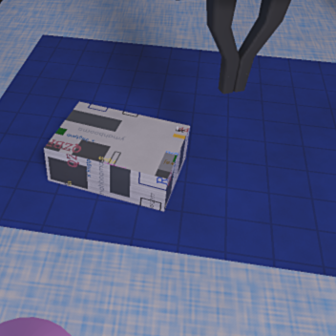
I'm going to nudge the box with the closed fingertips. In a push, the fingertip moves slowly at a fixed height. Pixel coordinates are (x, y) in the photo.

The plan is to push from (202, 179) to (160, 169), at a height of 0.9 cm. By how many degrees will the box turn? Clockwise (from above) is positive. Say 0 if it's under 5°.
0
